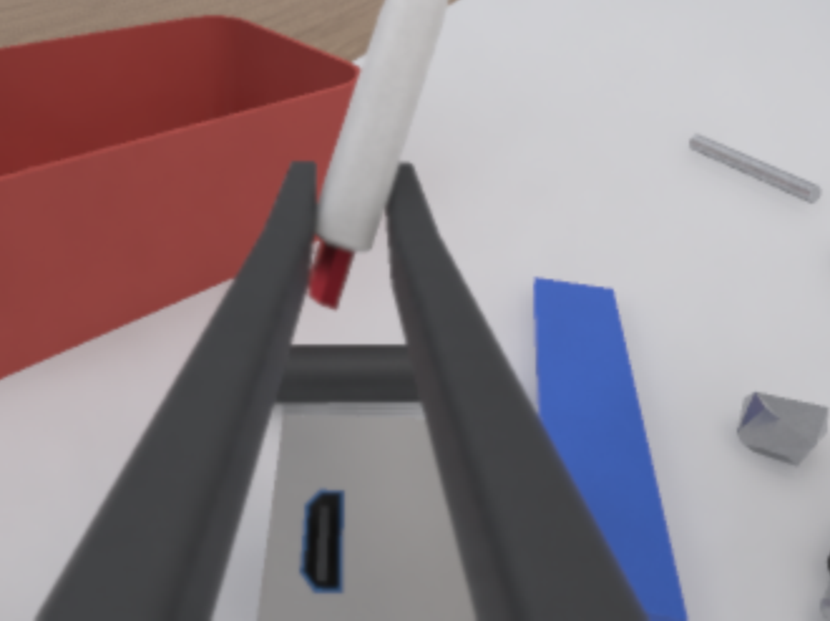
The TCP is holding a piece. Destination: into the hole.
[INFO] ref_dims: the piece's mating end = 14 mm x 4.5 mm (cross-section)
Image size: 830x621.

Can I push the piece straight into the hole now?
Not yet. Tilt the piece's upper end 18° left and 20° towards the camera, pivoting on its tip. Shift the piece 9.2 mm towards the camera. Then guide it straight in.
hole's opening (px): [323, 537]
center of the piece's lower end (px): [321, 291]
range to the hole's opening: 13.1 cm
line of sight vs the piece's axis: 74°
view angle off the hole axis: 38°
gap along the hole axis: 37.1 mm
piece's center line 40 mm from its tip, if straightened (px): [322, 41]
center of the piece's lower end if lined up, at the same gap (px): [324, 333]
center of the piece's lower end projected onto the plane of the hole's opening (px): [320, 483]
